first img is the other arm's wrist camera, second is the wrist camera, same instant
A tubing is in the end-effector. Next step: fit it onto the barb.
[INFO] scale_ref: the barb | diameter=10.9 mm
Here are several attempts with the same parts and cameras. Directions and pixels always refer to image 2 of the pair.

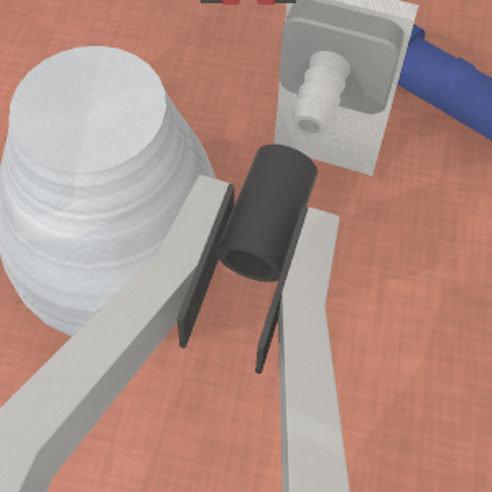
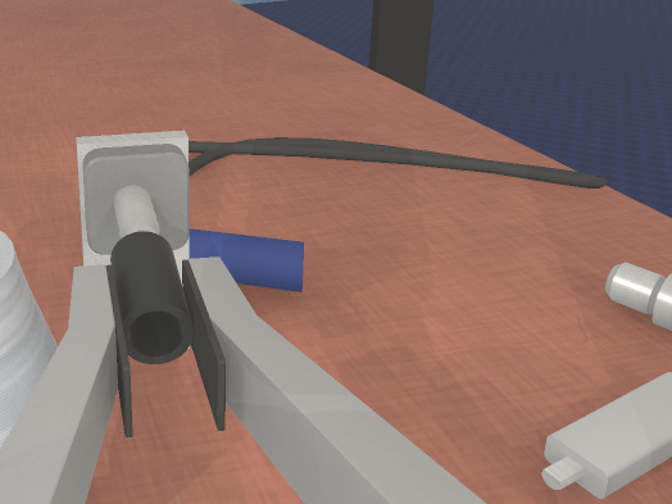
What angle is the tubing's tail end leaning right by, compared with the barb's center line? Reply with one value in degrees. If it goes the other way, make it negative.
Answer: -2
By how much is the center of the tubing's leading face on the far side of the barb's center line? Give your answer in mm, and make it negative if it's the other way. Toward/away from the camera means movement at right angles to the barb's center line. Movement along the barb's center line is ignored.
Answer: -4
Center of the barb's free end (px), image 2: x=141, y=239
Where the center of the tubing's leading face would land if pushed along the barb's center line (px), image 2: x=134, y=228
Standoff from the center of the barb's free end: 14 mm

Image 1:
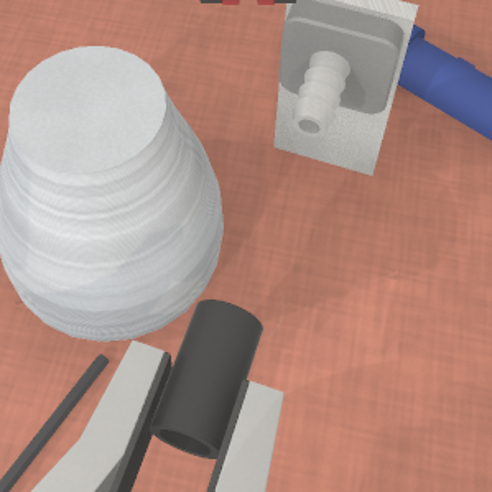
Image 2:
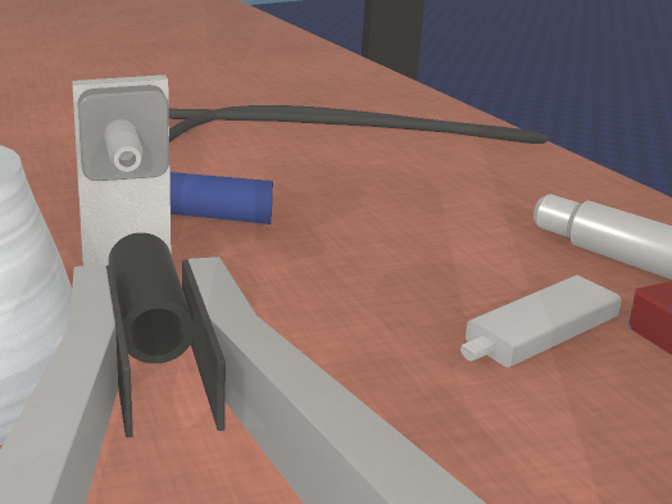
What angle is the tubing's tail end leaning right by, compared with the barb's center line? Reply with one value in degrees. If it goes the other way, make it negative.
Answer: 0
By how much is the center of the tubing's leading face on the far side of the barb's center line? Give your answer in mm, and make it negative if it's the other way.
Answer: 3
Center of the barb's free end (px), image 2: x=127, y=159
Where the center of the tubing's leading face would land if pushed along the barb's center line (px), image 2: x=117, y=170
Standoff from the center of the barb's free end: 51 mm

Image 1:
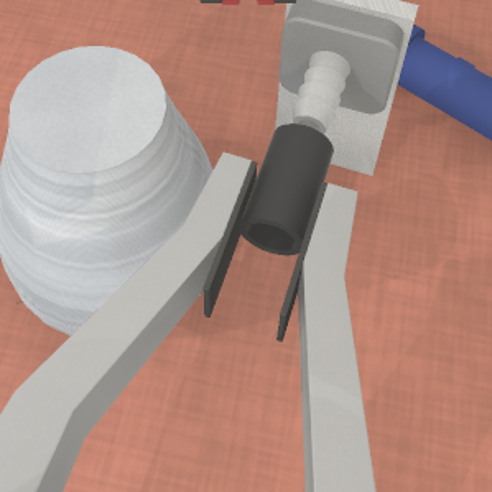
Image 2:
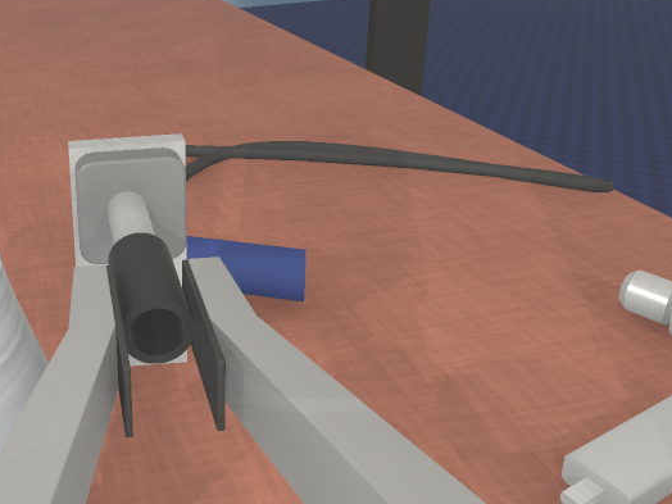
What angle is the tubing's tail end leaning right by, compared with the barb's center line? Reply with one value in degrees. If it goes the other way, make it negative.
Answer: 0
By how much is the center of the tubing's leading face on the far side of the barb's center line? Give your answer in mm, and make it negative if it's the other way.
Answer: 0
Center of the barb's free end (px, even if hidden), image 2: x=136, y=249
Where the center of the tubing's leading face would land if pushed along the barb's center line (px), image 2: x=136, y=249
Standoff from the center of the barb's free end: 5 mm

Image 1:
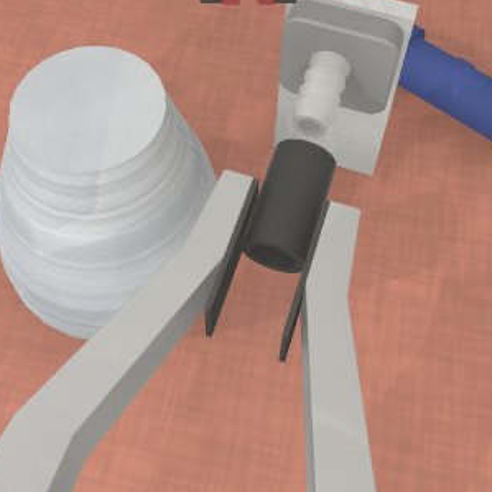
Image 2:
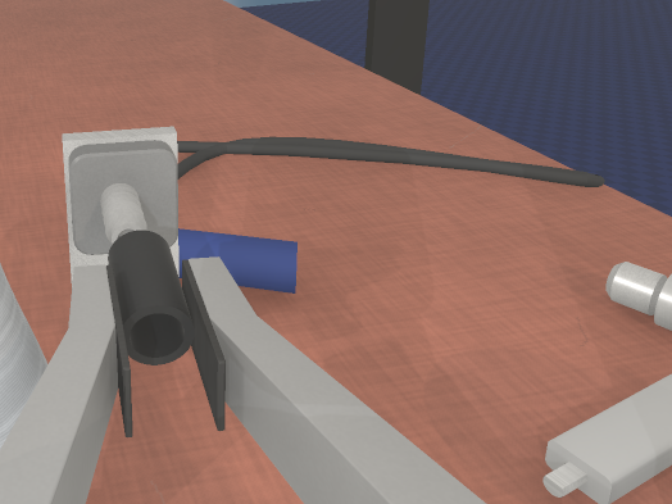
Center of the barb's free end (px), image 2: x=128, y=238
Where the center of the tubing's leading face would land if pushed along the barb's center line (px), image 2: x=134, y=238
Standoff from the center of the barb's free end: 9 mm

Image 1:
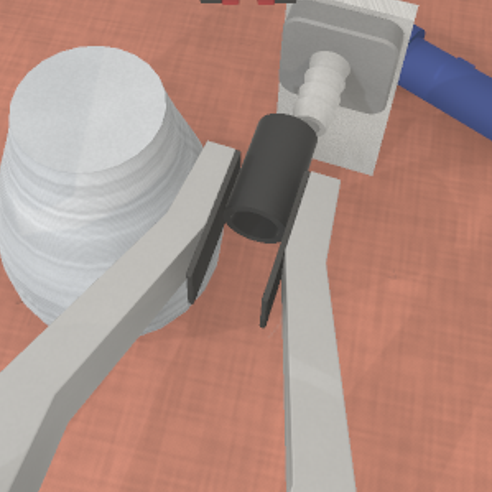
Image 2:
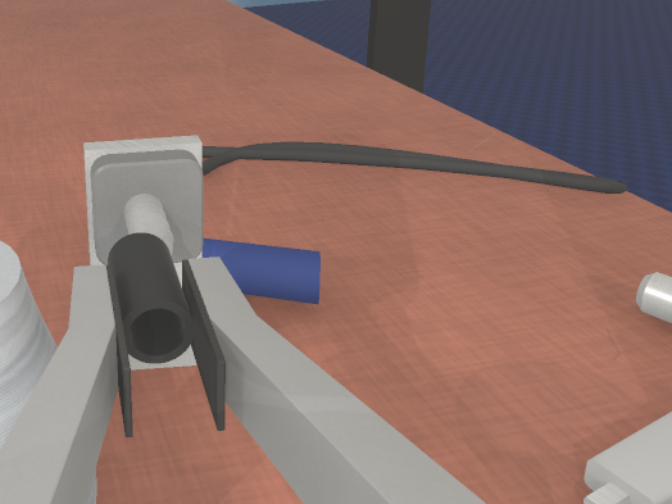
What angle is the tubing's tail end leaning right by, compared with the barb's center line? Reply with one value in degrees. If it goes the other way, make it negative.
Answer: 0
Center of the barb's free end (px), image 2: x=155, y=251
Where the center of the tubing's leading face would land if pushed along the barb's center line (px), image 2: x=137, y=252
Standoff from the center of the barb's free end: 3 mm

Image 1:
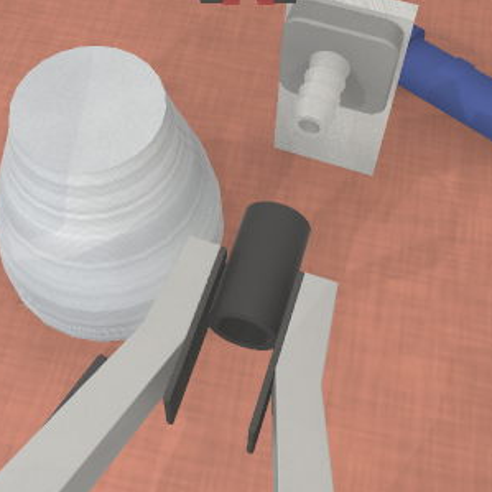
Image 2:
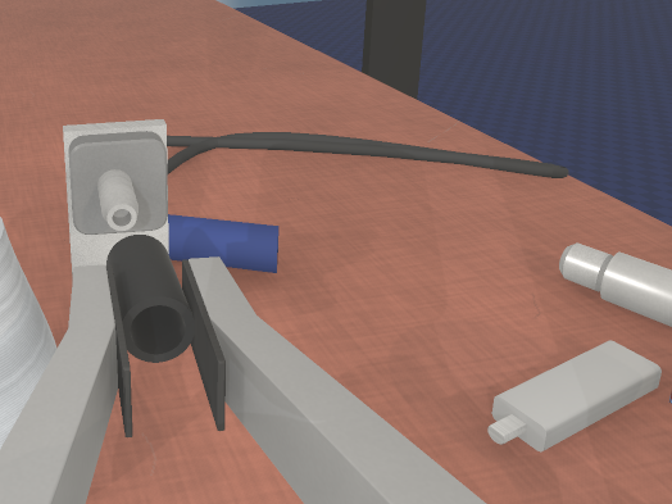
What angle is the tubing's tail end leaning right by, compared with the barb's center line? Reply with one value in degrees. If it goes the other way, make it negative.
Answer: 2
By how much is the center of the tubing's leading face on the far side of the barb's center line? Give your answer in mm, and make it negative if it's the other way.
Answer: -4
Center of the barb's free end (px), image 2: x=121, y=217
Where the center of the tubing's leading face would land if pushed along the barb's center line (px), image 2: x=123, y=205
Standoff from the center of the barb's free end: 29 mm
